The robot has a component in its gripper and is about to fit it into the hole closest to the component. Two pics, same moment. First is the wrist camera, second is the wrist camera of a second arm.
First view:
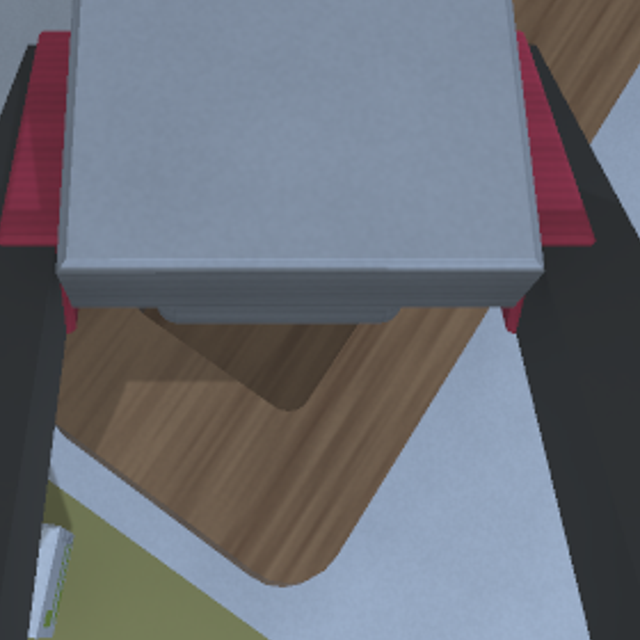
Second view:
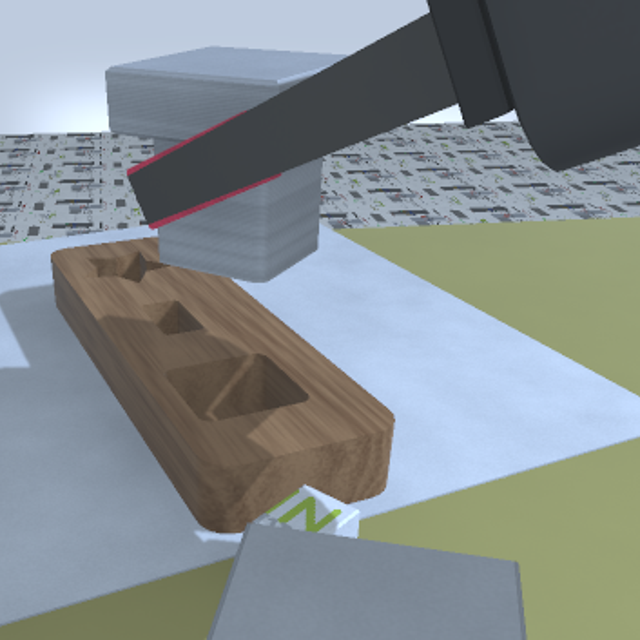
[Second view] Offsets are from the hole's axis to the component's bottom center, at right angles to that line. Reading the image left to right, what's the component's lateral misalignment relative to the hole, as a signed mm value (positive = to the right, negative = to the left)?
+0.9 mm

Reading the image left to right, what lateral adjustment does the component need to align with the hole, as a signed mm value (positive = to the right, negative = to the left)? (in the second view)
-0.9 mm

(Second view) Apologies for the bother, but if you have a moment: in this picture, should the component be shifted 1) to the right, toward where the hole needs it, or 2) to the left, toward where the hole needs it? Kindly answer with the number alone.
2

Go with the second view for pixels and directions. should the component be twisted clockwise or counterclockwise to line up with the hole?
clockwise

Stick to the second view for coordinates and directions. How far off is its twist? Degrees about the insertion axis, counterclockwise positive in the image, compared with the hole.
+35
